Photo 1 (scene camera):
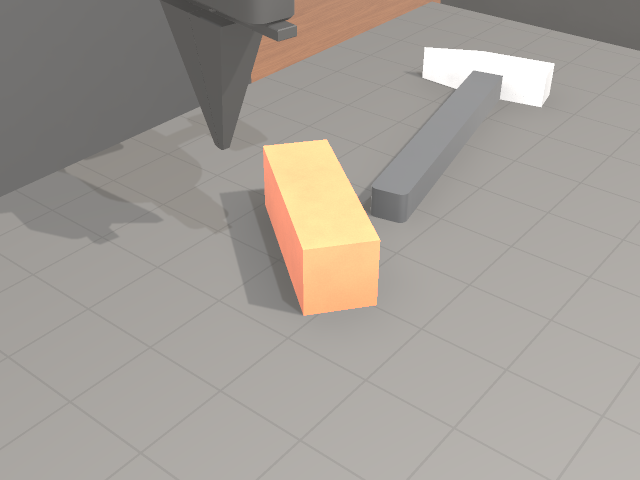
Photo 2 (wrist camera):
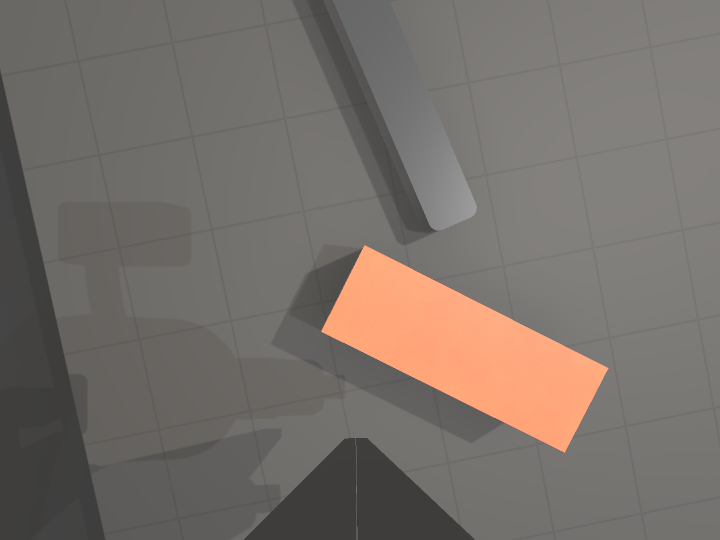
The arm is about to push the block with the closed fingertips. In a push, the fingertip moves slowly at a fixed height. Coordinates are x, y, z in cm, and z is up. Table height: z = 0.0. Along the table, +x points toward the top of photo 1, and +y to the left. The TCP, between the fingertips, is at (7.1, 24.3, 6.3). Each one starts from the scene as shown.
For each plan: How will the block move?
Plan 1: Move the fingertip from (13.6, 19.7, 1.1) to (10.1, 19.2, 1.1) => It slides along with almost no turn.
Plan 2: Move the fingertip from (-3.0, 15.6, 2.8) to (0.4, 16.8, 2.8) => It slides along with almost no turn.
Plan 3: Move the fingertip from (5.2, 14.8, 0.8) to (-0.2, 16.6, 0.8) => It slides, and turns clockwise by about 20° (seen from above).
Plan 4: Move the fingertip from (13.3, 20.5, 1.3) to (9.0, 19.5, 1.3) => It slides along with almost no turn.
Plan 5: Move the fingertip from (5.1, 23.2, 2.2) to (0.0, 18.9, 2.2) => It slides, and turns counterclockwise by about 10° (seen from above).
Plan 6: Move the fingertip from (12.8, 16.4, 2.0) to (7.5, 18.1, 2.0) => It slides, and turns counterclockwise by about 20° (seen from above).
